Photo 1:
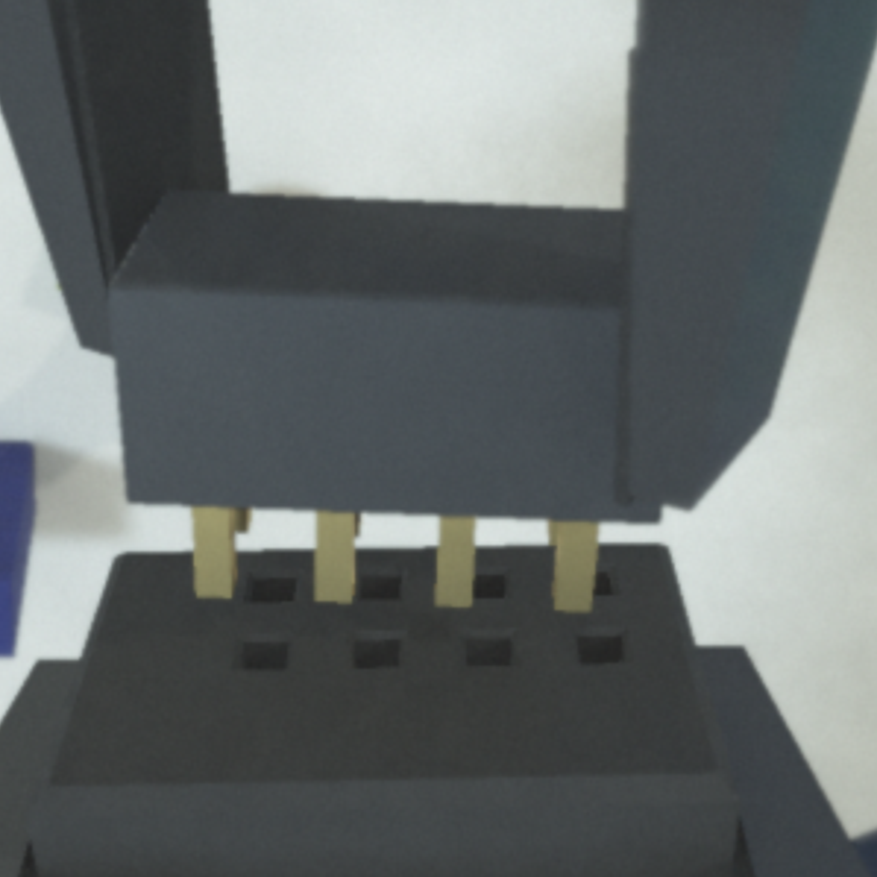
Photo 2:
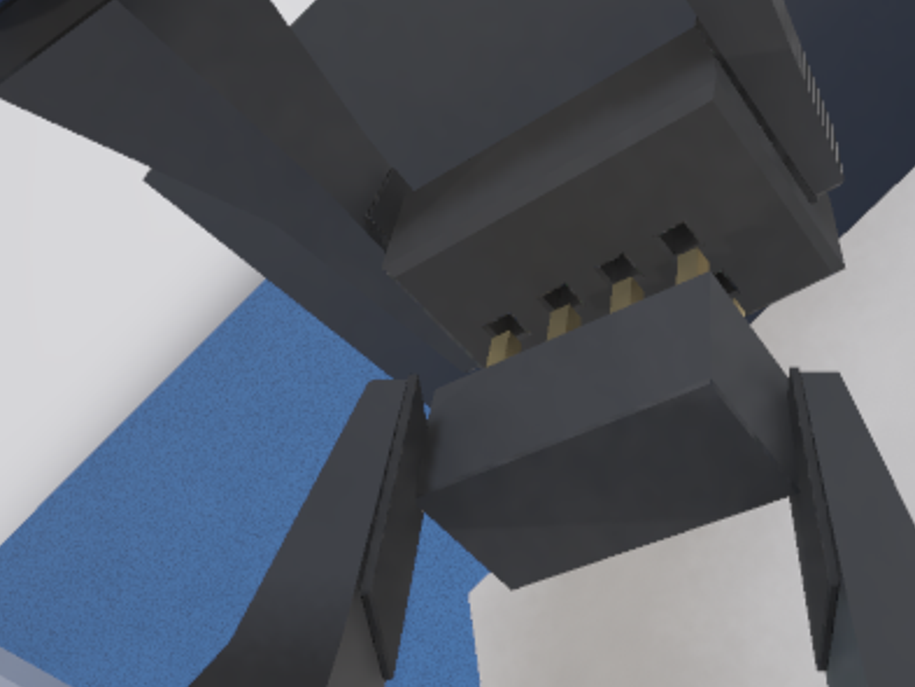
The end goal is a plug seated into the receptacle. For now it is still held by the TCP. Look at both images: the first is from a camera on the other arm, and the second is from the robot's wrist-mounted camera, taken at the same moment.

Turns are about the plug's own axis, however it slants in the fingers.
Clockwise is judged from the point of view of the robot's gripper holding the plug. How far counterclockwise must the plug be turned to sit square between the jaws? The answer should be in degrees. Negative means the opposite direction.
-30.7
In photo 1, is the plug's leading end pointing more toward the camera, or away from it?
Away
